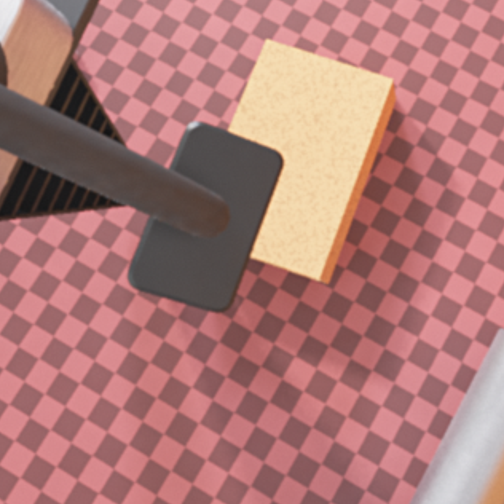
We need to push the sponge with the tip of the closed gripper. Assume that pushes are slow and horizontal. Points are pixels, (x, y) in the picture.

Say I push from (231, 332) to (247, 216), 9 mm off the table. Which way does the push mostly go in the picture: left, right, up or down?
up

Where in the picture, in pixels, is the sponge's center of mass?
(297, 161)

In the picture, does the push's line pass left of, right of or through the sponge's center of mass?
Left of it

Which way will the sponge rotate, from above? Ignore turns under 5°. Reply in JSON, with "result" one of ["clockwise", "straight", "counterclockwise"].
{"result": "clockwise"}
